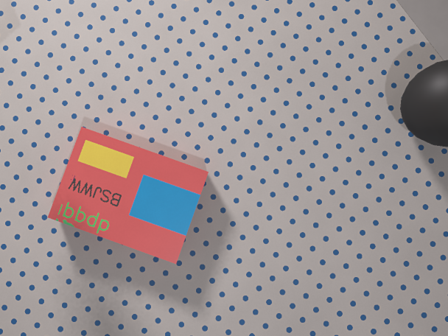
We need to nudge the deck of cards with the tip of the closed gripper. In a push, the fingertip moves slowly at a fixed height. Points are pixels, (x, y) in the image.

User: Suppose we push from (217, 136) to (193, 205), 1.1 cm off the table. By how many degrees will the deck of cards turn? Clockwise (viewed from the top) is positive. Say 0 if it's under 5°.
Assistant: 28

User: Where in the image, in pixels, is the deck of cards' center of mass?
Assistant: (130, 194)

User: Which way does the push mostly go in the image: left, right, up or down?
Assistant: down
